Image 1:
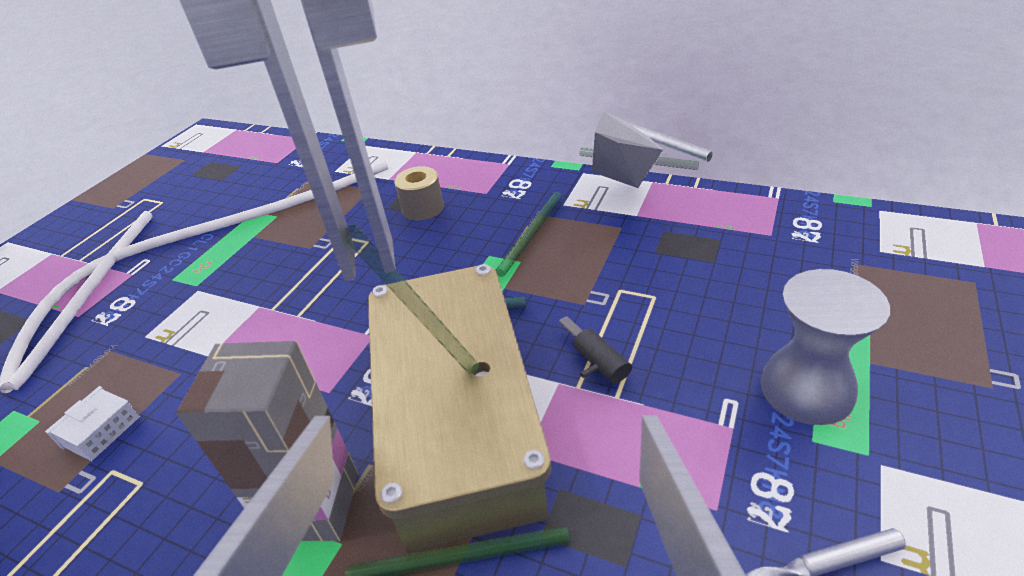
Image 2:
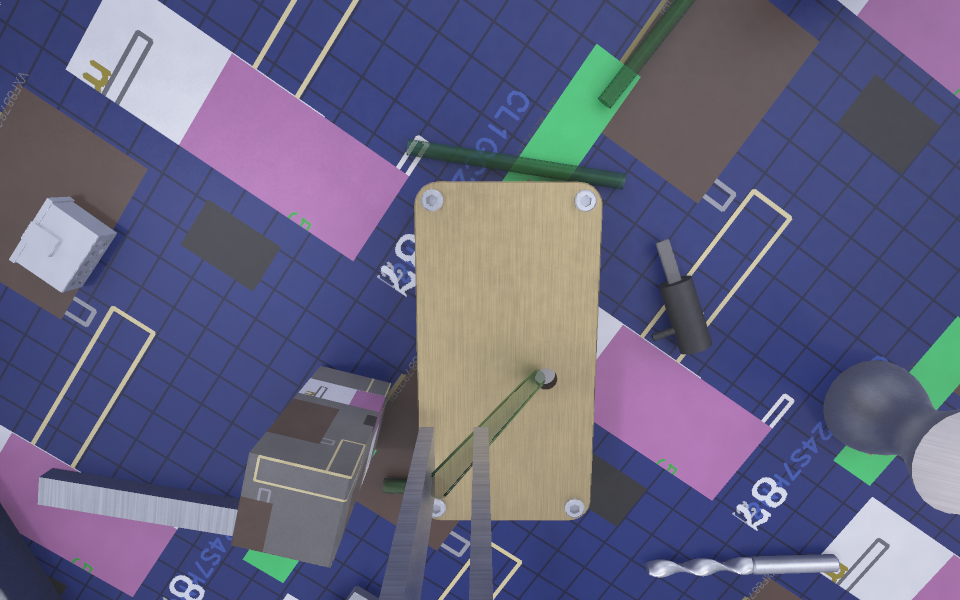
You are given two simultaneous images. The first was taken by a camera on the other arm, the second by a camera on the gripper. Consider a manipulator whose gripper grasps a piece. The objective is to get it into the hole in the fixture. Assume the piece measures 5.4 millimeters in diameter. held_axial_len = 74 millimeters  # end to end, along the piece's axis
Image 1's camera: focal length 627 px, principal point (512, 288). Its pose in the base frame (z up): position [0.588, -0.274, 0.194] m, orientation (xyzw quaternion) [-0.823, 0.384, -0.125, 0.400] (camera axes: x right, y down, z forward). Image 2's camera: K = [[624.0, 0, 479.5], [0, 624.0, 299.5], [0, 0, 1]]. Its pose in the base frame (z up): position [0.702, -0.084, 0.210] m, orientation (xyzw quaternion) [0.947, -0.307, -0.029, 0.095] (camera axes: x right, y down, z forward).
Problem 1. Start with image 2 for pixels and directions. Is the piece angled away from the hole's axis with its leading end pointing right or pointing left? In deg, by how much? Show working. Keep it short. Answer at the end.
Leading end at (537, 378)
50 mm back along its center line: (478, 441)
If it were straight, that would be at (557, 446)
The difference has a component of 73.7 px left
At about 4.21 px/mm, that's 73.7 / 4.21 = 17.5 mm
Its rear end leans asin(17.5 / 50) = 20° that way, so its leading end points right
=> 20° right
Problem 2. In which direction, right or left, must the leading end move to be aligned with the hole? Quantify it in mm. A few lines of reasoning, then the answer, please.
Leading end at (537, 378), hole at (546, 379)
Gap along the axis ≈ 1.1 mm
Pushed straight in, it lands at (536, 377)
Its miss has a component of 8.2 px left
Scale that way ≈ 3.19 px/mm
Offset = 8.2 / 3.19 = 2.6 mm
=> 2.6 mm right
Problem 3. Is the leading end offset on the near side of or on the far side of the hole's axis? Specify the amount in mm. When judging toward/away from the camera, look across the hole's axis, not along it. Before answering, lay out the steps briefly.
Image 2: leading end at (537, 378), hole at (546, 379)
Image 1: leading end at (472, 367), hole at (480, 368)
Let g be the gap along the axis, d the offset away from image 2's camera, and s the offset to the right in image 2
s ≈ -2.6 mm
In image 2 it looks -1.1 mm out along the axis: 0.34 g + 0.94 d + 0.02 s = -1.1
In image 1 it looks 1.2 mm out along the axis: 0.68 g - 0.7 d + 0.23 s = 1.2
Solving: g = 1.1 mm, d = -1.5 mm
=> 1.5 mm to the near side
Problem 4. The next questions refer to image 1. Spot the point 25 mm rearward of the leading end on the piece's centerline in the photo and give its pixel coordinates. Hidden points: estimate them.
(436, 327)
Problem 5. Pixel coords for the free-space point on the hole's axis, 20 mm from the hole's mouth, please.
(473, 330)
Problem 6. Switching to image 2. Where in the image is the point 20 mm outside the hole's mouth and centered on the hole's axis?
(553, 401)
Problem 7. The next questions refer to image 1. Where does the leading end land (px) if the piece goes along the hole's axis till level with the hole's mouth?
(472, 369)
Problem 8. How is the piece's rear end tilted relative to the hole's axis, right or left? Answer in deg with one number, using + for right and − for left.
-21
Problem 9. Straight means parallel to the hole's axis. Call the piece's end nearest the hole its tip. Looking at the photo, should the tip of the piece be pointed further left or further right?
It should be pointed further left.
